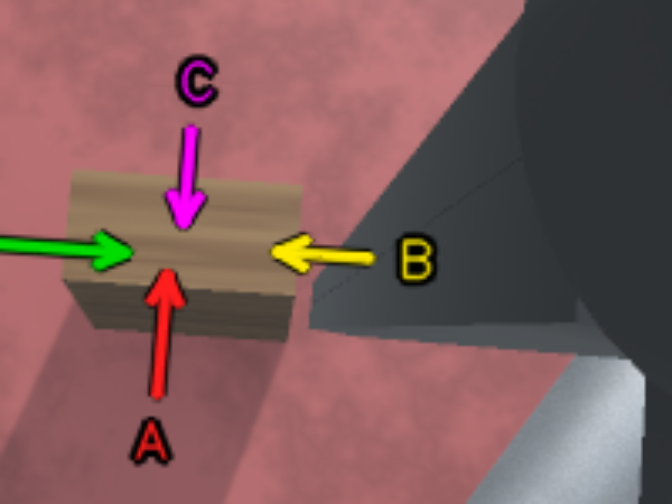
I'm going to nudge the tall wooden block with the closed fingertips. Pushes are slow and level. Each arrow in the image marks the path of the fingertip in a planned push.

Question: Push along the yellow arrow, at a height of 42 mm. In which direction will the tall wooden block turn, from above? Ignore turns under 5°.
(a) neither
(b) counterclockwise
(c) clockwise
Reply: a
